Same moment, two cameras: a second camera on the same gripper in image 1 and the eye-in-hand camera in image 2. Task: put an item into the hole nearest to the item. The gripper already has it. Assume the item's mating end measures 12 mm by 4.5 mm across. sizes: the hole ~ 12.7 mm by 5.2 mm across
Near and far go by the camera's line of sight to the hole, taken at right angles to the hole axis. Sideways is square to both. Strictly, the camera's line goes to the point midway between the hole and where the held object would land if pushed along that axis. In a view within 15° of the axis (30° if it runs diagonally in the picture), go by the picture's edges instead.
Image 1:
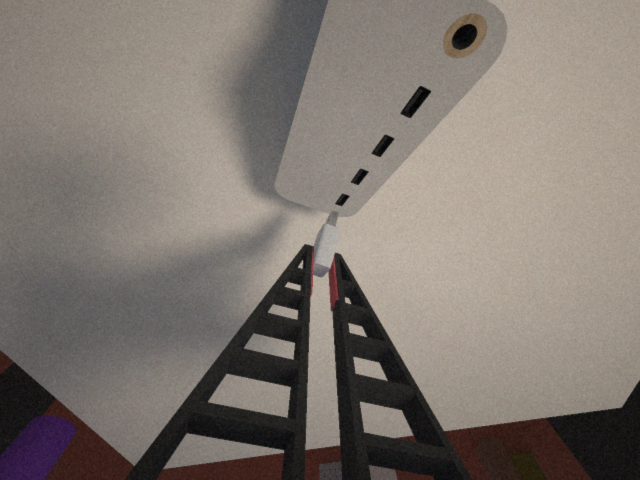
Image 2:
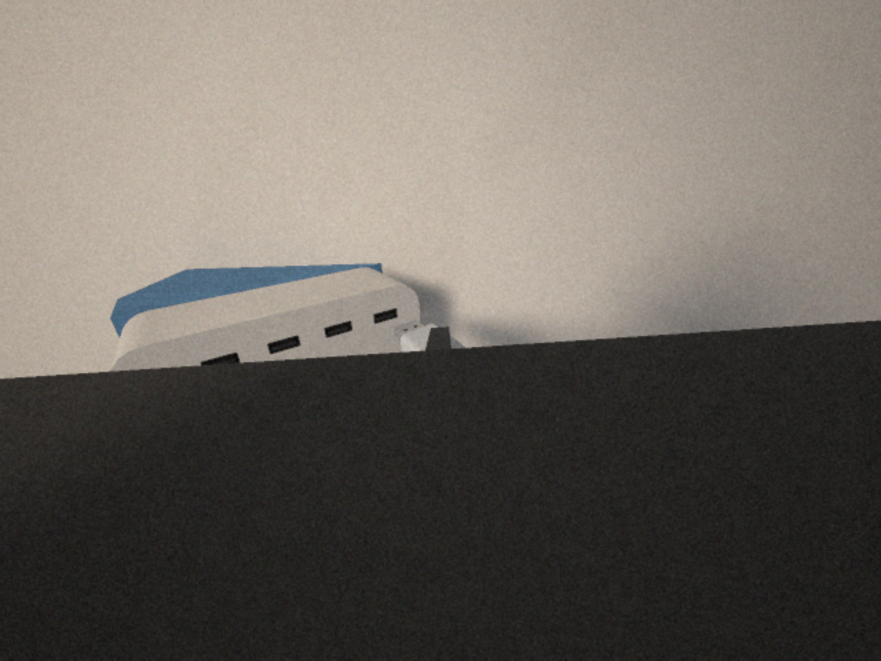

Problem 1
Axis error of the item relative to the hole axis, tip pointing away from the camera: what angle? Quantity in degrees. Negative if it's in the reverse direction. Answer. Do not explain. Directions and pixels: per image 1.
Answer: 1
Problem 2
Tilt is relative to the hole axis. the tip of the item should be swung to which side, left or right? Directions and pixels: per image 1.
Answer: left
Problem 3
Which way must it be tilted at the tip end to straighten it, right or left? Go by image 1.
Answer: left
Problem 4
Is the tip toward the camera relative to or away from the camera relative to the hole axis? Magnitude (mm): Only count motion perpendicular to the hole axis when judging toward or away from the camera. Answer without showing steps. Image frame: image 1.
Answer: away, 3 mm
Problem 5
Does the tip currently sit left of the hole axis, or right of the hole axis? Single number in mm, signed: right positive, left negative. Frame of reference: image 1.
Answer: -4
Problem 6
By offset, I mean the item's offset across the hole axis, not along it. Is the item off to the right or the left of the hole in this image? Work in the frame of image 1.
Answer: The left
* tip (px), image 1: (332, 216)
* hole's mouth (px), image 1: (342, 200)
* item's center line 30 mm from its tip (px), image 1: (321, 258)
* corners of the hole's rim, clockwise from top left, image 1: (342, 193), (350, 195), (341, 206), (334, 204)
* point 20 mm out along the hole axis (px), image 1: (337, 227)
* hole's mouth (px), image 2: (385, 315)
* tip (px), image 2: (404, 327)
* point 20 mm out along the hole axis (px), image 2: (406, 330)
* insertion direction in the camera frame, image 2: [-0.56, -0.34, 0.76]
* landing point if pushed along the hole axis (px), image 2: (393, 319)
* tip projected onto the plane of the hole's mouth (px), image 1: (335, 201)
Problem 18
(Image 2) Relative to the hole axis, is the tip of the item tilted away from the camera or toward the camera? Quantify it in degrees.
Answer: toward, 3 deg
